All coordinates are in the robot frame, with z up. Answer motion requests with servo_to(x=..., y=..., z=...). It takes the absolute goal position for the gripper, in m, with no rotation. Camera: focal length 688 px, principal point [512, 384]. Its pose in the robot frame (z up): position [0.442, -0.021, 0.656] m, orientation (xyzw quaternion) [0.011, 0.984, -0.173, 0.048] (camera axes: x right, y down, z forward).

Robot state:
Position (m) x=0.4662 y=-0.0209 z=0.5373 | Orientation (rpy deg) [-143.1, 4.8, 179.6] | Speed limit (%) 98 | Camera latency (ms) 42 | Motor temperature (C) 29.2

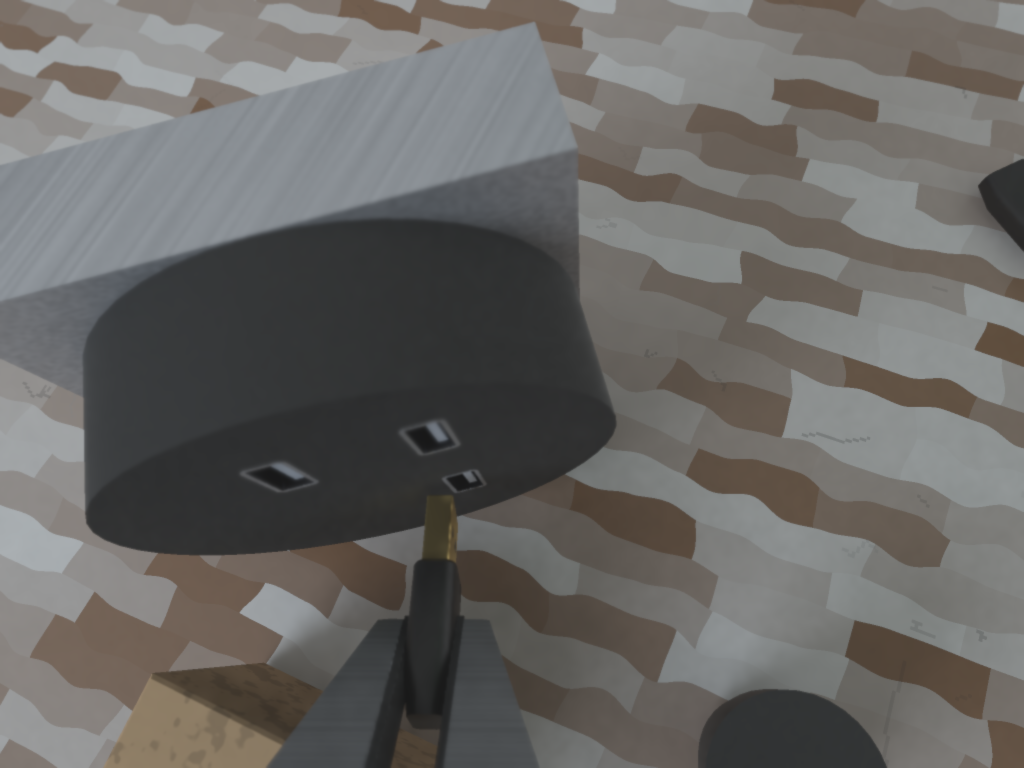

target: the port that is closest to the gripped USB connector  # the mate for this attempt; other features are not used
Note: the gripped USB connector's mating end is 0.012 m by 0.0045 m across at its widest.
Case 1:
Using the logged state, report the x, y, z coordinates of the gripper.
x=0.4662 y=-0.0209 z=0.5373

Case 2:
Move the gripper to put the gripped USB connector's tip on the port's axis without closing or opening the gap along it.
servo_to(x=0.4611, y=-0.0221, z=0.5392)

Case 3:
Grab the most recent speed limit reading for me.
98%

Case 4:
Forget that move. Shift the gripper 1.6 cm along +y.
servo_to(x=0.4662, y=-0.0049, z=0.5373)
